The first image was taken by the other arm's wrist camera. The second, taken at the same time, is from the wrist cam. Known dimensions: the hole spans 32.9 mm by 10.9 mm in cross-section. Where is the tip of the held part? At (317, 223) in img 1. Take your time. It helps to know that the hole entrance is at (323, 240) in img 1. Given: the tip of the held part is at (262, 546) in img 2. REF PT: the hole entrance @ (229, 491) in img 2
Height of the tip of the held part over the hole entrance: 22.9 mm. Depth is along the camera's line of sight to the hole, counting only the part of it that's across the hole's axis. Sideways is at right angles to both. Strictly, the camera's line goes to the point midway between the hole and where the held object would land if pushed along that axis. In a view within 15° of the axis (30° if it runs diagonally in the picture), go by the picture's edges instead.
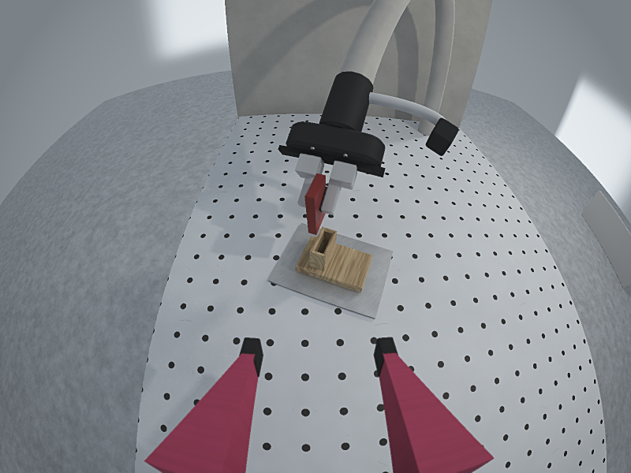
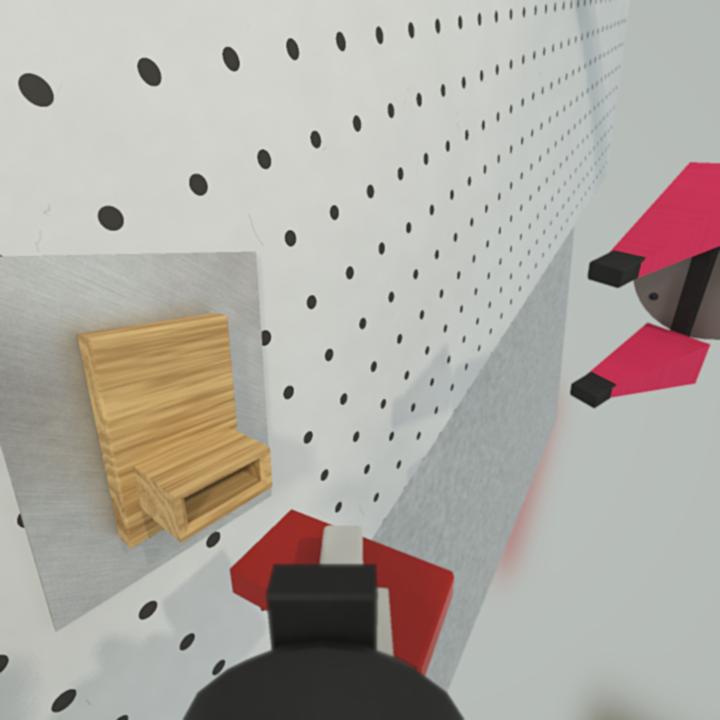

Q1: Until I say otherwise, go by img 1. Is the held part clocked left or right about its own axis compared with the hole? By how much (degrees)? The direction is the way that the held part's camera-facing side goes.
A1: 1° right

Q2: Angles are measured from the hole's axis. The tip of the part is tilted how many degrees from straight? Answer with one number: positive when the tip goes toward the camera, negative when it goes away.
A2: -9°

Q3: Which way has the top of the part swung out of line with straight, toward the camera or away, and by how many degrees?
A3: Toward the camera, 9°

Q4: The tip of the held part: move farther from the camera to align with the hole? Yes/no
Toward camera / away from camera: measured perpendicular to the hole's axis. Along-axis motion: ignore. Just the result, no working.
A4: no

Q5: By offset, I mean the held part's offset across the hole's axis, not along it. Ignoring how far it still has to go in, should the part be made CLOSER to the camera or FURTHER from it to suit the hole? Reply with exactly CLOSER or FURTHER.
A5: CLOSER
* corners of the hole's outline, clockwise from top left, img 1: (324, 229), (332, 232), (323, 252), (314, 249)
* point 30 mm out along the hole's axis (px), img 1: (325, 223)
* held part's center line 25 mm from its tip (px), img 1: (316, 209)
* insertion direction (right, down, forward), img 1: [-0.02, 0.64, 0.77]
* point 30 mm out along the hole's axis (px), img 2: (282, 525)
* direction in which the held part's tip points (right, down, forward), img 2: [-0.88, -0.14, 0.45]
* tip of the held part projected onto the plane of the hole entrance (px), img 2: (223, 518)
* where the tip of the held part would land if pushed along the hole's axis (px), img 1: (316, 236)

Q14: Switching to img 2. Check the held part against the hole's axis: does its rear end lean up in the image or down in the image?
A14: up

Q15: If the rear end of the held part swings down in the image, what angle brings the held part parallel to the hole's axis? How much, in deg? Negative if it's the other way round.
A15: +8
